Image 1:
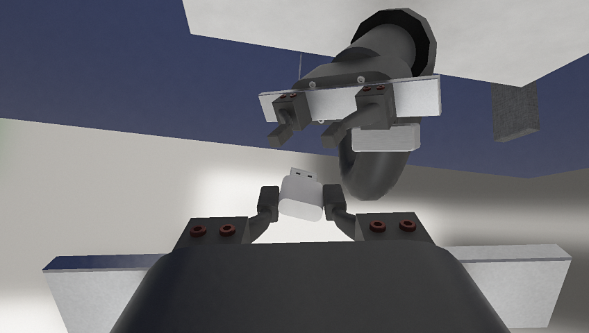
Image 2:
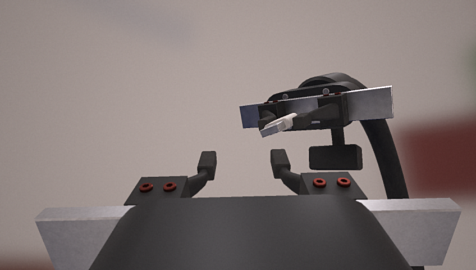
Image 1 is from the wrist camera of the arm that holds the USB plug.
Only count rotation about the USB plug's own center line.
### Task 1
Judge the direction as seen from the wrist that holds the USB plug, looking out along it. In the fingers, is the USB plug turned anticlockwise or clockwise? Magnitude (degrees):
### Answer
Clockwise, 16°

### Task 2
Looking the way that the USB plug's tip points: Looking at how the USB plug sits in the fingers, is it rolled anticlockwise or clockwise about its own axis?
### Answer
Clockwise

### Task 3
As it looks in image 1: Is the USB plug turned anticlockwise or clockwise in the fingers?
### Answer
Clockwise

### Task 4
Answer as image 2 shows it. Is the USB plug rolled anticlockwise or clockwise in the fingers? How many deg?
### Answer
Anticlockwise, 16°
